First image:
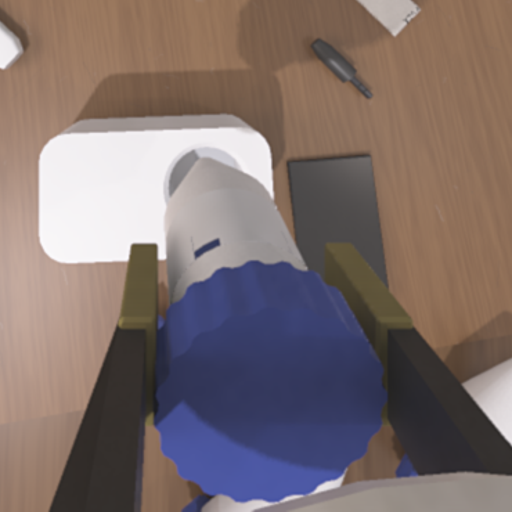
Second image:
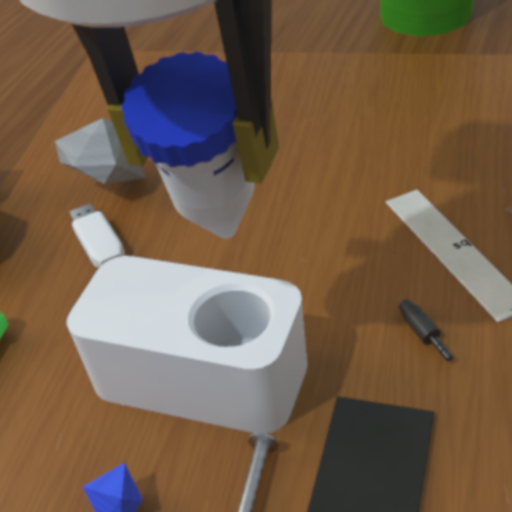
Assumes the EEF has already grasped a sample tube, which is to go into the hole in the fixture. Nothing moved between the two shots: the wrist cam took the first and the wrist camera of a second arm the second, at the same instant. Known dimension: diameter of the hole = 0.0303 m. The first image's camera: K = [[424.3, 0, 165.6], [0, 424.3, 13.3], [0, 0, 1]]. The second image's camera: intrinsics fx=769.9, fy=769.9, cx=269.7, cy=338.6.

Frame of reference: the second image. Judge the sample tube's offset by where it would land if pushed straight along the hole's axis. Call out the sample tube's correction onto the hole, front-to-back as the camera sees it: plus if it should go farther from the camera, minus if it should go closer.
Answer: -14.8 mm
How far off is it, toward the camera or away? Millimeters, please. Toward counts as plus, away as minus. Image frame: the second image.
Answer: -14.8 mm
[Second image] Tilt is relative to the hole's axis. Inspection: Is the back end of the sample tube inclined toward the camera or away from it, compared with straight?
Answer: The back end is inclined 15° toward the camera.
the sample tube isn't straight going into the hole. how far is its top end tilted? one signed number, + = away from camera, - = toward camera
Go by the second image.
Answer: -15°
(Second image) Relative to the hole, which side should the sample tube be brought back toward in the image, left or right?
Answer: Left
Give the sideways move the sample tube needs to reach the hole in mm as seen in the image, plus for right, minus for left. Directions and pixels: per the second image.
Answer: -4.0 mm
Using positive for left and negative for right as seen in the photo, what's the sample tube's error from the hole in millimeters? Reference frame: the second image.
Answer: -4.0 mm
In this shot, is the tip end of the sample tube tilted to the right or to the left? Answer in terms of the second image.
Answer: It's tilted to the right.
